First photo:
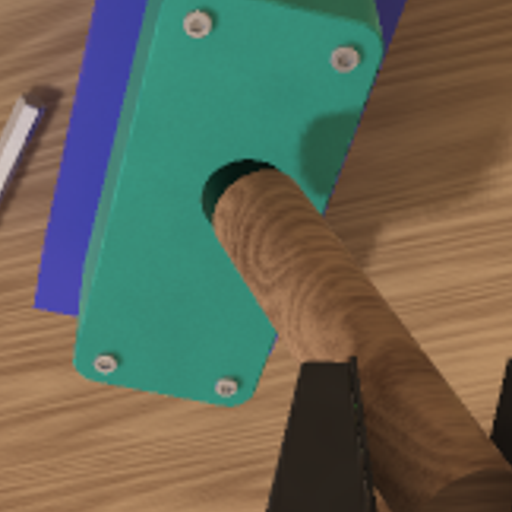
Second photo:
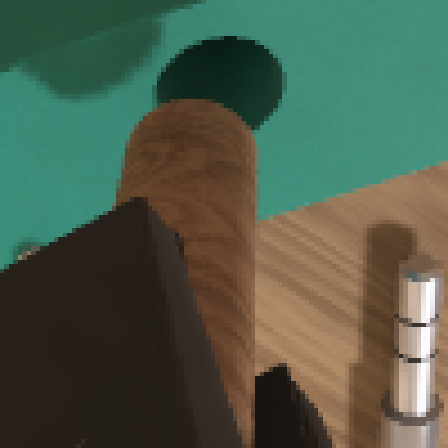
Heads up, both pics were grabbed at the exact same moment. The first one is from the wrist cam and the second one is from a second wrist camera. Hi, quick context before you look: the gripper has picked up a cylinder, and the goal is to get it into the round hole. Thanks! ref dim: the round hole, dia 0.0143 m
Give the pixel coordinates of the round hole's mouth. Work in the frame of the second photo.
(219, 91)
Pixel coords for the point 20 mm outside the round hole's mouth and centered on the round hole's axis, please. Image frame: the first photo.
(250, 277)
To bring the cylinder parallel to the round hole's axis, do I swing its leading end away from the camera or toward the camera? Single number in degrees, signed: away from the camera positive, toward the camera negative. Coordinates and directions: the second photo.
-19
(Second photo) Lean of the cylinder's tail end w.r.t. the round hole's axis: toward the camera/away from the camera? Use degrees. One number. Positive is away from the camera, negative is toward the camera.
-19
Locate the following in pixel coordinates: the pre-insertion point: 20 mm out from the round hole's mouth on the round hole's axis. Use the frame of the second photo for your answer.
(249, 202)
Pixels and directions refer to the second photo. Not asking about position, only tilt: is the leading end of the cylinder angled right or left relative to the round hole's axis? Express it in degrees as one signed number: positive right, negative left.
+6
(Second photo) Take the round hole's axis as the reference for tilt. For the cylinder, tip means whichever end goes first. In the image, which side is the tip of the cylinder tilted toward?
Right
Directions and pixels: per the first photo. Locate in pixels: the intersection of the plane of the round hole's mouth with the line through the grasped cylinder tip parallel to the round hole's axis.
(255, 173)
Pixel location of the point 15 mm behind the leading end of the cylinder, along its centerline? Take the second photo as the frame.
(185, 213)
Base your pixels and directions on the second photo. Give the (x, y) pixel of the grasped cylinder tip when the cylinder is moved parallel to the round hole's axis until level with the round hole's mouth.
(177, 105)
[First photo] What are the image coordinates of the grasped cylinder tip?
(257, 212)
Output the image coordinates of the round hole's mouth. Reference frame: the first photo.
(247, 199)
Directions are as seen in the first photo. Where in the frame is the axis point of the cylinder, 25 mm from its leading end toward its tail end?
(327, 312)
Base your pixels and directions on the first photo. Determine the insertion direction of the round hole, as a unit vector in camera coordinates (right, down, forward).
[0.02, -0.68, 0.74]
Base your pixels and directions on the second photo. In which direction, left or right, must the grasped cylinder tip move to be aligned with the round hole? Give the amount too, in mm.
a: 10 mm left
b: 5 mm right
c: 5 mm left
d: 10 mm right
b
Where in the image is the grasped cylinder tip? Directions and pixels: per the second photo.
(190, 160)
